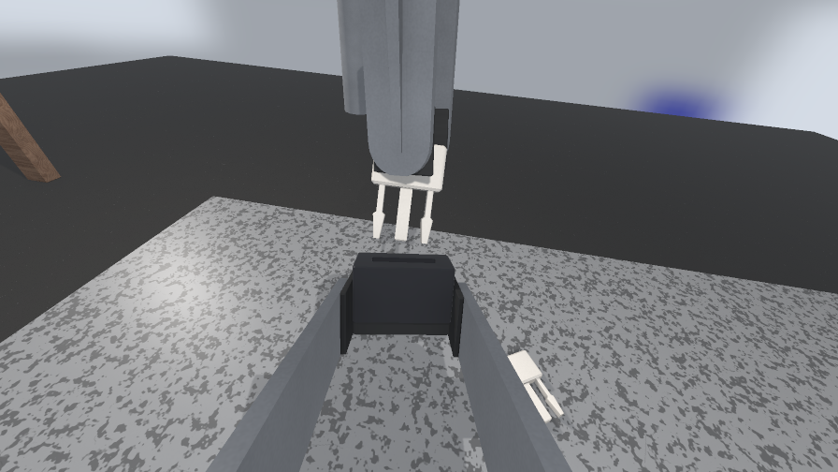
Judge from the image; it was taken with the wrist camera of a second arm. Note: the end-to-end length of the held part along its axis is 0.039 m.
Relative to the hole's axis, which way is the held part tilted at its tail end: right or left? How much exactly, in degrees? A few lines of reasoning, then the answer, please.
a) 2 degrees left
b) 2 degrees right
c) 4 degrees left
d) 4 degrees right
Tip at (400, 240)
20 mm back along its center line: (406, 190)
If it were straight, that would be at (402, 190)
The difference has a component of 3.8 px right
At about 2.55 px/mm, that's 3.8 / 2.55 = 1.5 mm
Its tail end leans asin(1.5 / 20) = 4° that way, so its tip points left
Answer: d
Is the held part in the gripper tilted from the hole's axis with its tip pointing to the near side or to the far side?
near side
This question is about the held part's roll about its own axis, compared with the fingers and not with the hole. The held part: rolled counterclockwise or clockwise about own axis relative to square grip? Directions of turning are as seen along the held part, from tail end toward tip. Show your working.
Across its tip, its midline runs from (373, 237) to (426, 243)
Square in the fingers, that would run from (376, 236) to (425, 244)
So it's rolled about 24° counterclockwise
Answer: counterclockwise
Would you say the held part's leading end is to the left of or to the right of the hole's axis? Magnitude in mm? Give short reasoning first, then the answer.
Tip at (400, 240), hole at (404, 260)
Gap along the axis ≈ 6.4 mm
Pushed straight in, it lands at (399, 255)
Its miss has a component of 4.6 px left
Scale that way ≈ 2.51 px/mm
Offset = 4.6 / 2.51 = 1.8 mm
Answer: 1.8 mm left
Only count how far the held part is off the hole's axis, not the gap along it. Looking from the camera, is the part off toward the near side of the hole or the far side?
Far side
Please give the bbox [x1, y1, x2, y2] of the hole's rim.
[371, 257, 437, 263]
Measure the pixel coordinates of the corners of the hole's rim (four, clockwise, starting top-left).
(372, 257), (435, 258), (437, 263), (371, 261)
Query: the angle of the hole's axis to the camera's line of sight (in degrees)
71
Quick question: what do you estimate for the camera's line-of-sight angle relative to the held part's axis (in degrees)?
85
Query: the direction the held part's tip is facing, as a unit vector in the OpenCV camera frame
[-0.12, 0.99, 0.07]
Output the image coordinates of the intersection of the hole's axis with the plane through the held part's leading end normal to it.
(404, 244)
